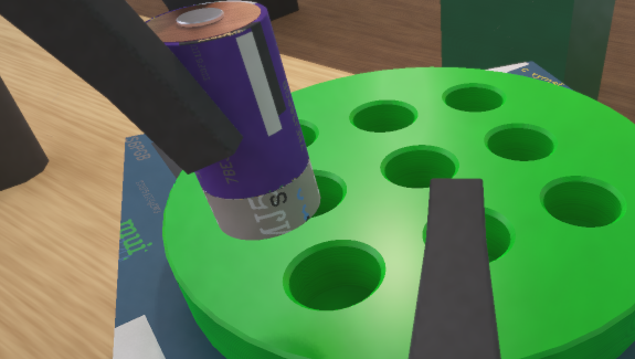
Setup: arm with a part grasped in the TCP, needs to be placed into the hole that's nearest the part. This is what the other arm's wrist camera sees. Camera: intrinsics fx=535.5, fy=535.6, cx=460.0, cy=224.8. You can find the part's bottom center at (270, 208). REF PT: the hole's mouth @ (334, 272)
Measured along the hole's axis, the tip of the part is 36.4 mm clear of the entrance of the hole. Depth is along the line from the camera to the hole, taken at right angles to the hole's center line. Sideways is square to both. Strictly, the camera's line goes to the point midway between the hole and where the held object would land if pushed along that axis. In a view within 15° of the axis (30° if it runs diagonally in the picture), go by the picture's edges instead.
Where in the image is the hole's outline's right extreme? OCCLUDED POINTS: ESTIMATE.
(379, 261)

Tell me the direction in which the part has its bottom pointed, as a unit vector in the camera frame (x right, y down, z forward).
[0.06, 0.77, 0.63]

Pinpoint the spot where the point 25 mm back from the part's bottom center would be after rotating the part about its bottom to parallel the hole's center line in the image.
(251, 141)

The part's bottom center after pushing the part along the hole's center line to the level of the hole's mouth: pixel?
(292, 285)

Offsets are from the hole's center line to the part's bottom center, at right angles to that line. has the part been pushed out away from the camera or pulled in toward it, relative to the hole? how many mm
pulled in toward the camera, 1 mm

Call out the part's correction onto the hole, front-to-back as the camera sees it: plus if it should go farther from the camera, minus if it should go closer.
+1 mm

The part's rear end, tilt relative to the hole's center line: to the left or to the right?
left

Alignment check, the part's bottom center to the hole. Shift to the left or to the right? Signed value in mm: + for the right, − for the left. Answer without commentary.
+16
